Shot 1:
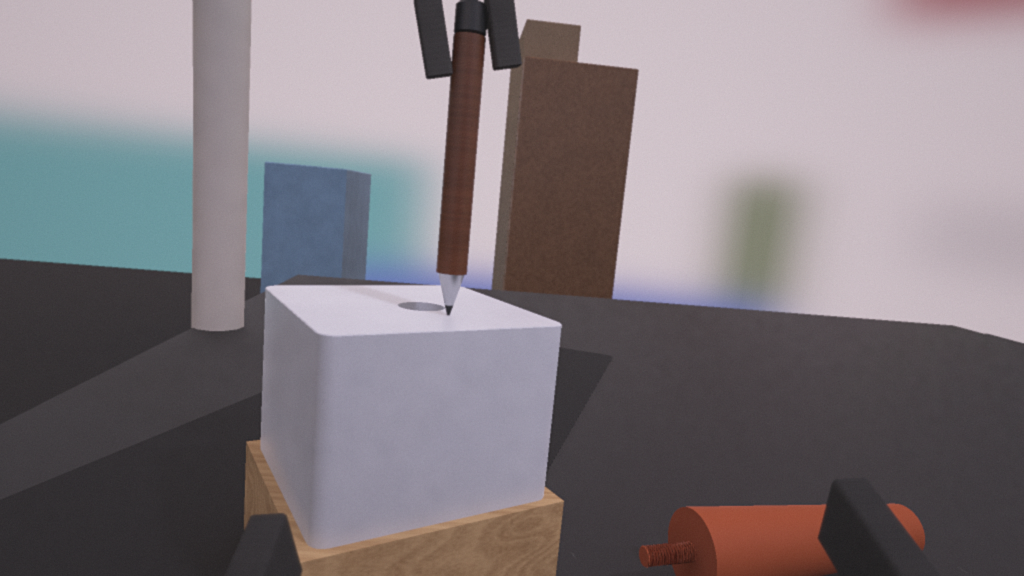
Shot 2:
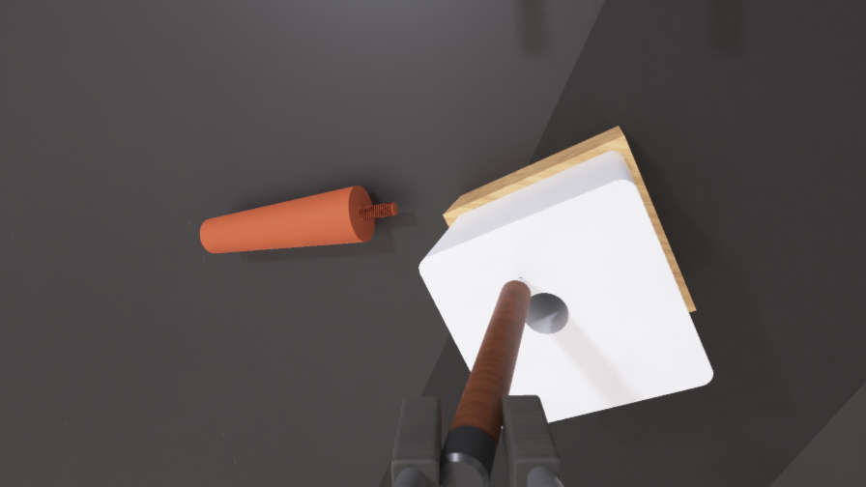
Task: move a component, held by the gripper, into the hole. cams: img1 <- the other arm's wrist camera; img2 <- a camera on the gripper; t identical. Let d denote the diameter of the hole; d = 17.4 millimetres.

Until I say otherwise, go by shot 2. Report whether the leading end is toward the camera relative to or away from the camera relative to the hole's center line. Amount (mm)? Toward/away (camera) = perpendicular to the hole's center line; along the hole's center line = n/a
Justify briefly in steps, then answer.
Shot 2: leading end at (520, 278), hole at (545, 313)
Shot 1: leading end at (448, 315), hole at (421, 306)
Let g be the gap along the axis, d the offset away from shot 2's camera, and s the offset to the right in shot 2
s ≈ -11.8 mm
In shot 2 it looks -11.4 mm out along the axis: 0.44 g + 0.89 d + 0.06 s = -11.4
In shot 1 it looks -2.5 mm out along the axis: 0.98 g + 0.18 d + 0.03 s = -2.5
Solving: g = 0.0 mm, d = -12.0 mm
So: Toward, 12.0 mm
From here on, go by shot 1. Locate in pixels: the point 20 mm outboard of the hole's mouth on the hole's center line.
(425, 252)
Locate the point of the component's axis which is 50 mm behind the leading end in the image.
(459, 169)
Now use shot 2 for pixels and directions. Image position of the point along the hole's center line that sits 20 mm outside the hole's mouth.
(541, 339)
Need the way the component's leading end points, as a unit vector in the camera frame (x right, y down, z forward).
[0.27, -0.31, 0.91]
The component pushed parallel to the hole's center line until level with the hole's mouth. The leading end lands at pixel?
(520, 278)
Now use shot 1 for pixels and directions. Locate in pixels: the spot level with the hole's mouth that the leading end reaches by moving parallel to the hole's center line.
(448, 315)
